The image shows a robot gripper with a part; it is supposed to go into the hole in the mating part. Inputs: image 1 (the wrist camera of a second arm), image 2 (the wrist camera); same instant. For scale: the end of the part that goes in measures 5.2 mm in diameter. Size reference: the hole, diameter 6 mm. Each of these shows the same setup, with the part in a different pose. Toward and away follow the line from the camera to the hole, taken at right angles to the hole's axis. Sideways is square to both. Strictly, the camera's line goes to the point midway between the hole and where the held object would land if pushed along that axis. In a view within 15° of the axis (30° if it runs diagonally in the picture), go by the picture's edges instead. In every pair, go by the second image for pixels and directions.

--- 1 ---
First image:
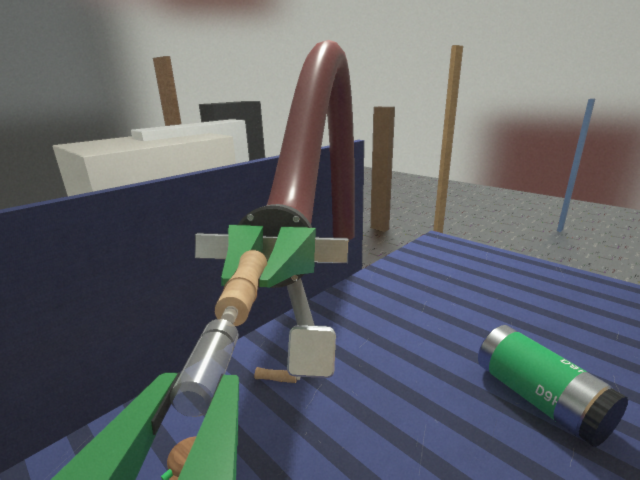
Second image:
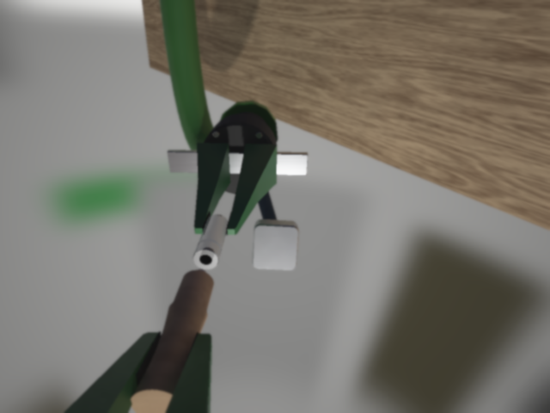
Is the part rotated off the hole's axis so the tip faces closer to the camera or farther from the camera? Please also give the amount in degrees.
0°
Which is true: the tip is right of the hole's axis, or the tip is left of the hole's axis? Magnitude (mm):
0 mm
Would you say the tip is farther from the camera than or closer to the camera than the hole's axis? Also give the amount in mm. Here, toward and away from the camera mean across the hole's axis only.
0 mm
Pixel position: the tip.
[201, 273]
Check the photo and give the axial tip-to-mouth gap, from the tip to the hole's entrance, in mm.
10 mm

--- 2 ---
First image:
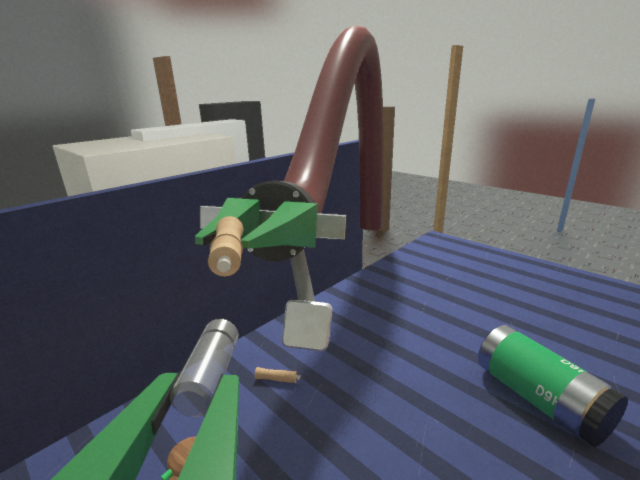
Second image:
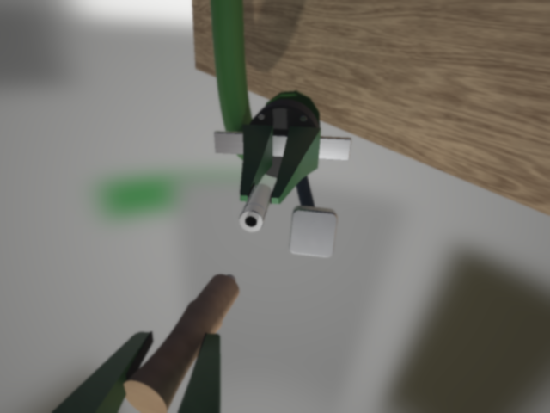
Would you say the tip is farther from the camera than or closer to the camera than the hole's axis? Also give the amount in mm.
Farther, 16 mm
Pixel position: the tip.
[230, 279]
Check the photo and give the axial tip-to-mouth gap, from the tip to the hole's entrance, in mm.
24 mm

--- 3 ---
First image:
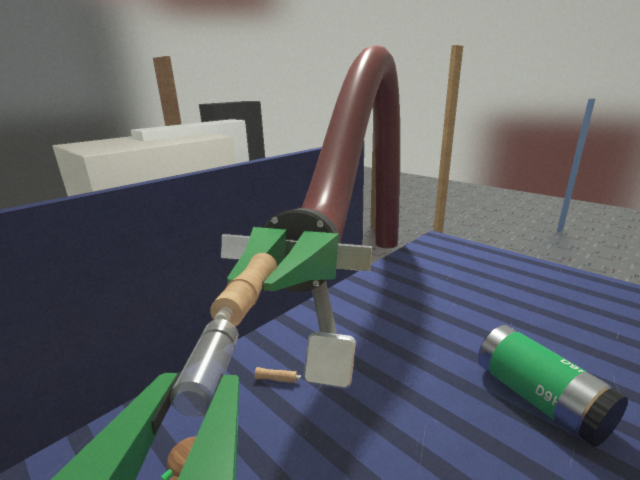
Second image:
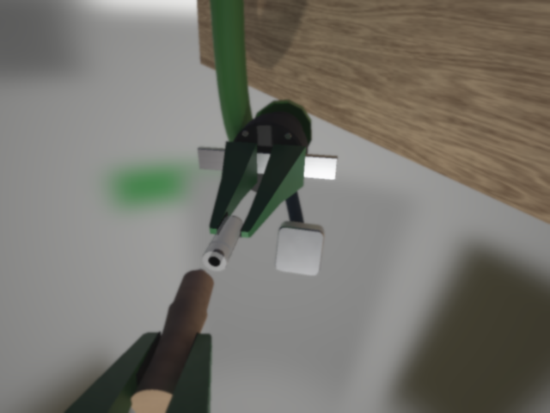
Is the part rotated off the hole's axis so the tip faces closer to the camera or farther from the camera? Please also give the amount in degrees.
Farther, 4°
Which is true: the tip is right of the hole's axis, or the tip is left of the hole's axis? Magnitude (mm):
Left, 3 mm
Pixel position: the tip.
[201, 273]
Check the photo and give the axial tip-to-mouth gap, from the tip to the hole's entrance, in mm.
9 mm

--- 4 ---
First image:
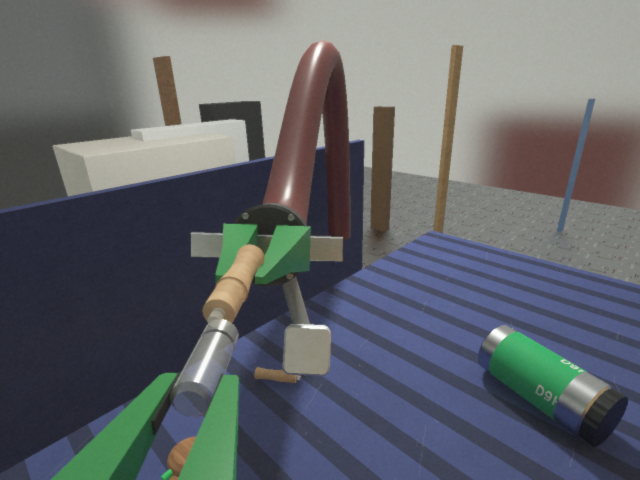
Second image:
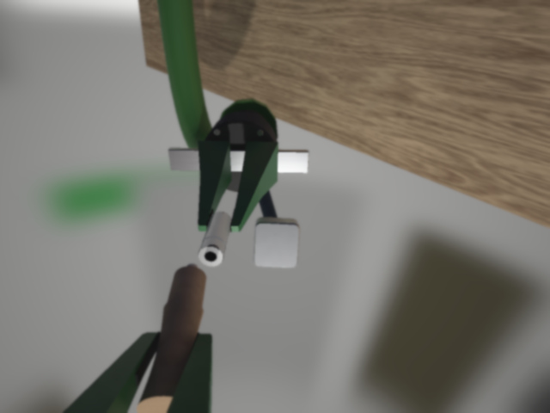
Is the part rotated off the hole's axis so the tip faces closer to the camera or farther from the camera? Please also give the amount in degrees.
Closer, 3°
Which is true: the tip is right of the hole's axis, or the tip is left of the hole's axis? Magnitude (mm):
Left, 6 mm
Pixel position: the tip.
[192, 267]
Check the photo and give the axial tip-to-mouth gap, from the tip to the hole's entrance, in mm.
11 mm

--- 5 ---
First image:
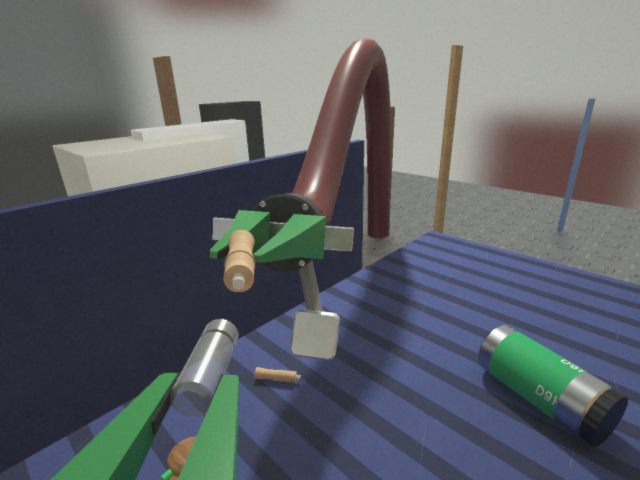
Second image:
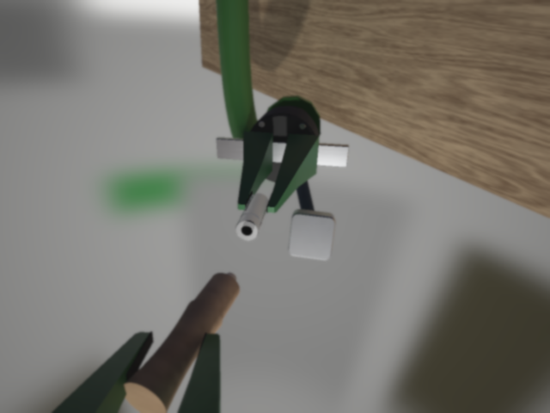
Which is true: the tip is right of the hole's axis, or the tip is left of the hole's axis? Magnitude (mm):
Right, 2 mm
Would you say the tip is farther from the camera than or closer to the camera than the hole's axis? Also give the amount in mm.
Farther, 5 mm
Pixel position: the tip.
[231, 277]
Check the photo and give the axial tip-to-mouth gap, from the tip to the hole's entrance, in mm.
30 mm

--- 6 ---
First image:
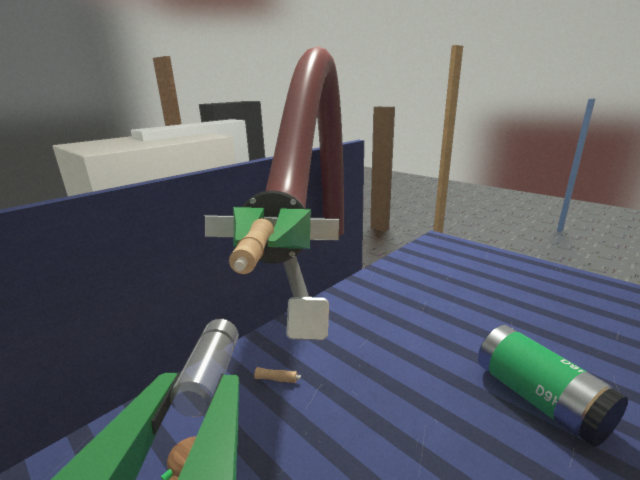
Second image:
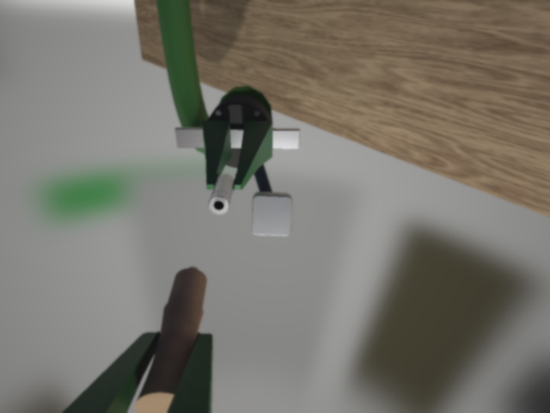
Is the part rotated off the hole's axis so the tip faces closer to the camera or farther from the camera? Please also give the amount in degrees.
Closer, 1°
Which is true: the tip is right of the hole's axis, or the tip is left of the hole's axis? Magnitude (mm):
Left, 3 mm
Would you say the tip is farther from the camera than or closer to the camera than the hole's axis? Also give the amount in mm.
Farther, 5 mm
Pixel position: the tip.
[193, 270]
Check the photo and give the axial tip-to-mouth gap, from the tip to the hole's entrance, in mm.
51 mm
